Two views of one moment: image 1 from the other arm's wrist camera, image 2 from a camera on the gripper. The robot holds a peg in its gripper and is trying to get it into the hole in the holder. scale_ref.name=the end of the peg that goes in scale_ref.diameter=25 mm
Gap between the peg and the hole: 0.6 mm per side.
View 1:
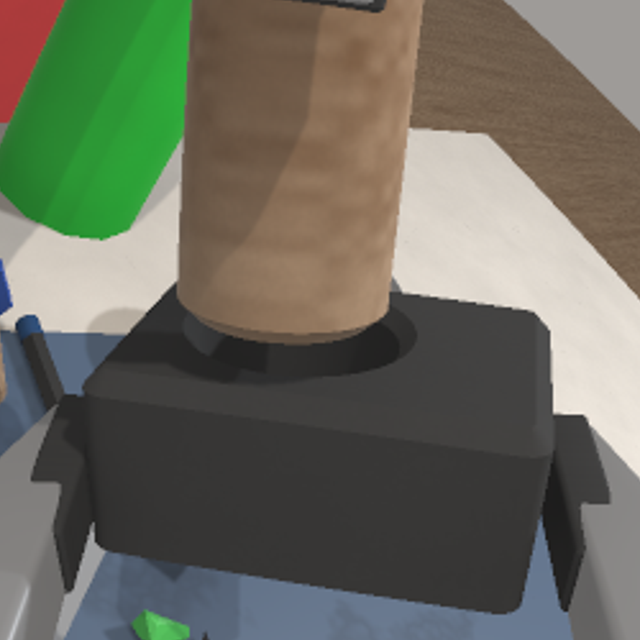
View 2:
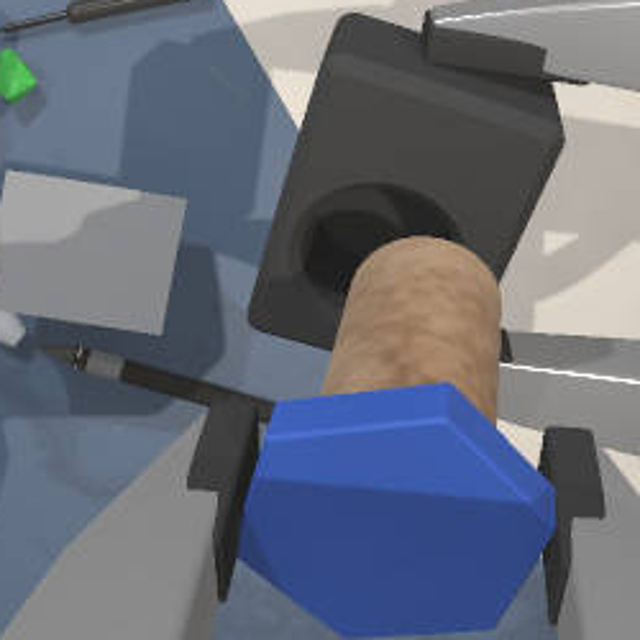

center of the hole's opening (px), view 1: [300, 325]
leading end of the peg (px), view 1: [281, 311]
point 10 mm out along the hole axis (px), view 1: [304, 252]
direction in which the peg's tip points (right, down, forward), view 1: [-0.10, 0.87, 0.49]
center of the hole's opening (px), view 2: [376, 262]
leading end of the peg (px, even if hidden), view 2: [426, 297]
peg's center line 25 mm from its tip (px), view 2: [412, 386]
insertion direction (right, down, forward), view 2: [0.02, -0.70, 0.72]
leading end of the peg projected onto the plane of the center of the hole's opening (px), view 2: [427, 280]
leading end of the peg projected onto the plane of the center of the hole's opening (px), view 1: [280, 353]
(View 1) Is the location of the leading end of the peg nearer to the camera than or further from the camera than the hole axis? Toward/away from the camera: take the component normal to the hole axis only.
nearer
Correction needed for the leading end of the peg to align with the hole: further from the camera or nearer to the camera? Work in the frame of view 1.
further
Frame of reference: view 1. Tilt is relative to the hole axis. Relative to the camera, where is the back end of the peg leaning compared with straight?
Away from the camera
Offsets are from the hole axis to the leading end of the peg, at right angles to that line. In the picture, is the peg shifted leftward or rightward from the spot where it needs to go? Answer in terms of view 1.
It's shifted leftward.
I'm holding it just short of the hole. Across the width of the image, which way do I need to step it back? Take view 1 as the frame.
To the right.
